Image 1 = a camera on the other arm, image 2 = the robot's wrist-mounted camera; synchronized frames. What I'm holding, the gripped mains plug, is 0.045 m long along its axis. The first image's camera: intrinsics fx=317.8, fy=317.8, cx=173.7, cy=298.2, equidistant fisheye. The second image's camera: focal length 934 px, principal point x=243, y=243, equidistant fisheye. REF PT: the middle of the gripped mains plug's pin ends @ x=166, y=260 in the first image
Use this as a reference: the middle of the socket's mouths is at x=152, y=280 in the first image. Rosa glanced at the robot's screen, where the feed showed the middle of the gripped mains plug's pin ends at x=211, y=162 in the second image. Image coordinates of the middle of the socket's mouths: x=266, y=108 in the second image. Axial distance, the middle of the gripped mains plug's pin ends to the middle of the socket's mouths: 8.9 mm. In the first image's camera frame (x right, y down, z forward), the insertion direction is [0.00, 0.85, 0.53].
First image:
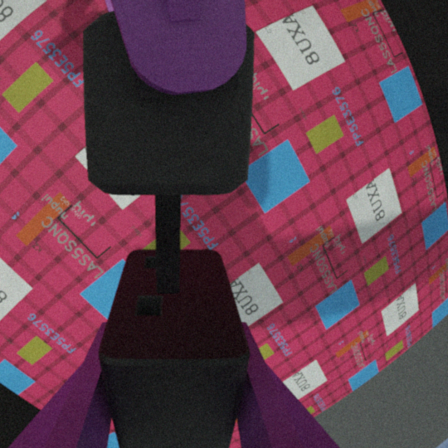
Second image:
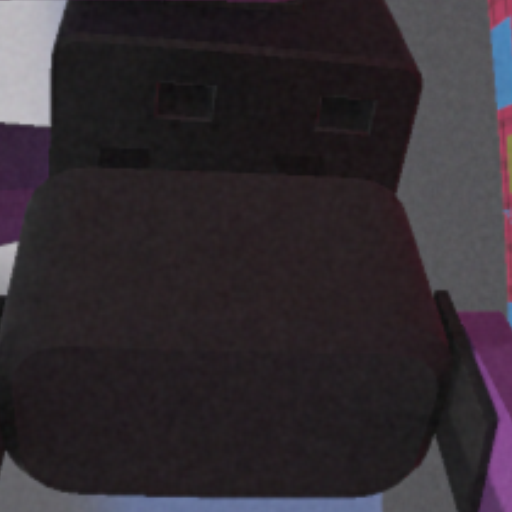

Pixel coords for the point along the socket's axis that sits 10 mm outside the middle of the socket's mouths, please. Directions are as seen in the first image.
x=150, y=243
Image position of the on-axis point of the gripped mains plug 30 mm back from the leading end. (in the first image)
x=166, y=116
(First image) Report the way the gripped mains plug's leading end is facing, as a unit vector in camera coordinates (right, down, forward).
[-0.01, 0.85, 0.53]
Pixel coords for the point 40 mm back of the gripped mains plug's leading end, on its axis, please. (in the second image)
x=221, y=390
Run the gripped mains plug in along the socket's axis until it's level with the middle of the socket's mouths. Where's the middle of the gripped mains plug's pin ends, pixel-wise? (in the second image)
x=209, y=128
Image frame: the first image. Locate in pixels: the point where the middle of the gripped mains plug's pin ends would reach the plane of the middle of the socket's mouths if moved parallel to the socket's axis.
x=167, y=296
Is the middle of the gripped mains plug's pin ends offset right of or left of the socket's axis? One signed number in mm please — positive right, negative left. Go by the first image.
3.4
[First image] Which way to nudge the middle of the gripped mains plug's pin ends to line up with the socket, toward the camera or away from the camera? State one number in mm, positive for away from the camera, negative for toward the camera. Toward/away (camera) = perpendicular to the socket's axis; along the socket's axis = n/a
7.5
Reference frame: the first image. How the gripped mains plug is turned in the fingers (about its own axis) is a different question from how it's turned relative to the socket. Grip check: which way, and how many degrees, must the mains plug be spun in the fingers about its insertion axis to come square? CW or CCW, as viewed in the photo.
CCW 4°
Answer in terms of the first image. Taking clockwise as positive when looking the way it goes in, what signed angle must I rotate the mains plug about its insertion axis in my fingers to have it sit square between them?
-4°
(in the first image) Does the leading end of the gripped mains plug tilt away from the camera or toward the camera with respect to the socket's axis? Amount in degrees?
0°
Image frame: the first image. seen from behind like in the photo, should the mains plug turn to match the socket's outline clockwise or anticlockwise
clockwise
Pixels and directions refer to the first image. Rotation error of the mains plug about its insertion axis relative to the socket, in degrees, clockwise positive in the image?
-2
